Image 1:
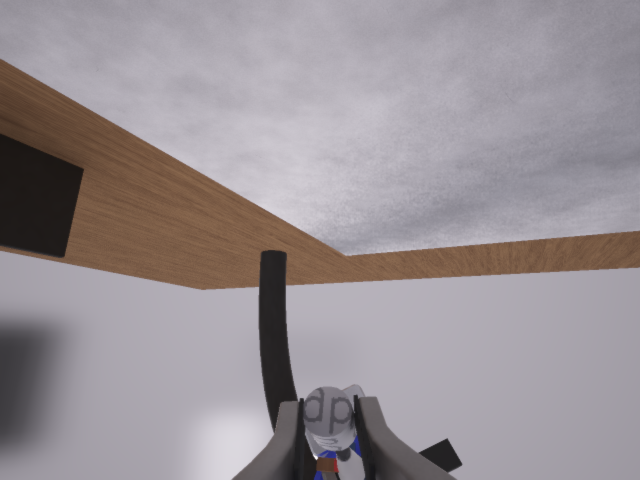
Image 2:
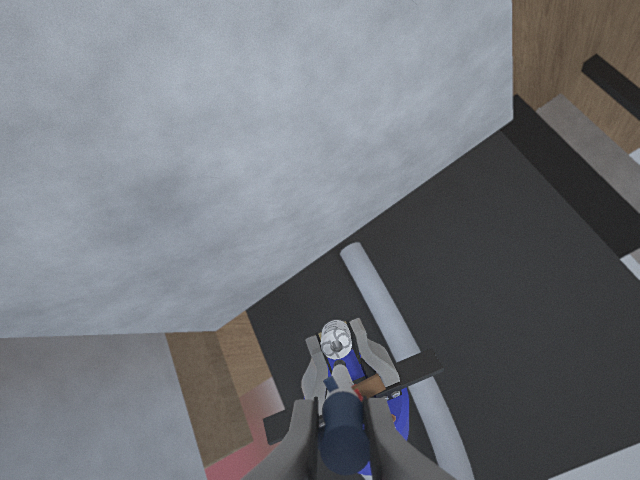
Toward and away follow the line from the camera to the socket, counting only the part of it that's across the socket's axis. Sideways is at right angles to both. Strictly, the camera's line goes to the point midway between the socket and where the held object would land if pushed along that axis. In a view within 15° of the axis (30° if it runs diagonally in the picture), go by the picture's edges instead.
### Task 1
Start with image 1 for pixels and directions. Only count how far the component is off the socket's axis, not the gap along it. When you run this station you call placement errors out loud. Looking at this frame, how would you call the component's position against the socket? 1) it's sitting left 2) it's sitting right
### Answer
1
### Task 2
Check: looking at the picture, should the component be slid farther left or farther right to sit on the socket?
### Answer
Farther right
